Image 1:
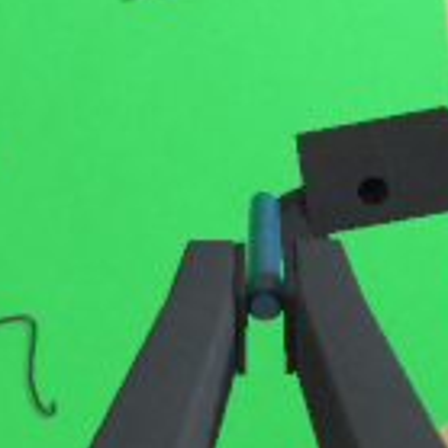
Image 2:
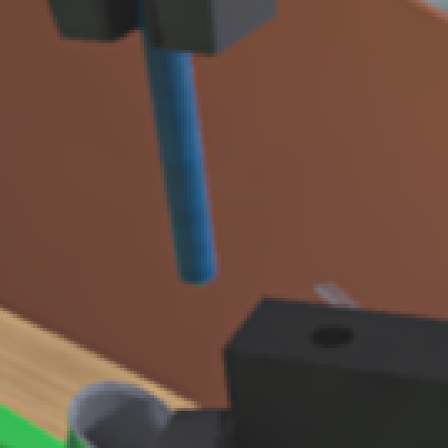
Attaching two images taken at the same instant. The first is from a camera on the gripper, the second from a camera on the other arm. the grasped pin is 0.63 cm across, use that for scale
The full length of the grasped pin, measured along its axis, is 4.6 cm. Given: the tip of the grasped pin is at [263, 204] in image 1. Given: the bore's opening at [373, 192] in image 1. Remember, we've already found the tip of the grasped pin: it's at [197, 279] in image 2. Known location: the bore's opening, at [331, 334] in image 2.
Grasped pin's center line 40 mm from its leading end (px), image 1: [264, 290]
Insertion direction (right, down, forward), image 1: [-0.01, -0.40, 0.92]
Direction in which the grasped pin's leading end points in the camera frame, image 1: [-0.01, -0.40, 0.92]
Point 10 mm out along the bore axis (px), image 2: [328, 275]
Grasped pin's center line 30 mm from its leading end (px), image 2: [171, 89]
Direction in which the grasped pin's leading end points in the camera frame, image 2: [0.03, 0.82, 0.57]
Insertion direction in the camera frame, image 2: [0.03, 0.82, 0.57]
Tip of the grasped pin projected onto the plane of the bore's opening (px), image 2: [201, 304]
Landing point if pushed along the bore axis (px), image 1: [263, 196]
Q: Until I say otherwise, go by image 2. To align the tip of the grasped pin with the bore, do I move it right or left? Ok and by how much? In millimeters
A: Right, 20 mm
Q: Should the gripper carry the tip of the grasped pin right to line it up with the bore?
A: Yes
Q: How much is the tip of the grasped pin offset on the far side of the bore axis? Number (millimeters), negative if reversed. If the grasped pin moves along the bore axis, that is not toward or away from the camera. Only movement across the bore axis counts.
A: +13
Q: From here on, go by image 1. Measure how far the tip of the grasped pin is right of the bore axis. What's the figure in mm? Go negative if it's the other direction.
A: -23
